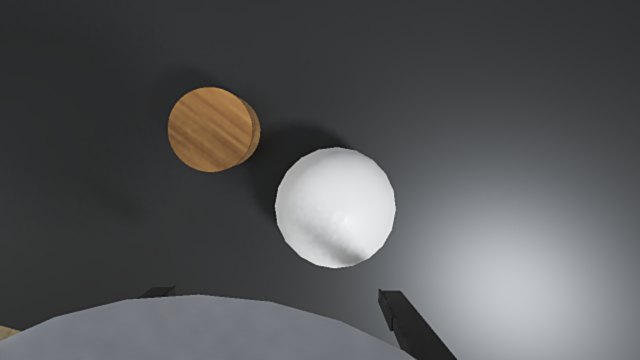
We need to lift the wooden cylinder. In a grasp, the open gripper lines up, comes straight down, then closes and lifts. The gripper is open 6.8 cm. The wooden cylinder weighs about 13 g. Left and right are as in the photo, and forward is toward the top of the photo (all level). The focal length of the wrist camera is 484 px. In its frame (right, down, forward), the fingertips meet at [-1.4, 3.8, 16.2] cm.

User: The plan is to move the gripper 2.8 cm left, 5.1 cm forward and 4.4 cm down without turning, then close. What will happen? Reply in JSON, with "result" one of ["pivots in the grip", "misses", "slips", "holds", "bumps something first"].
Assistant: {"result": "holds"}
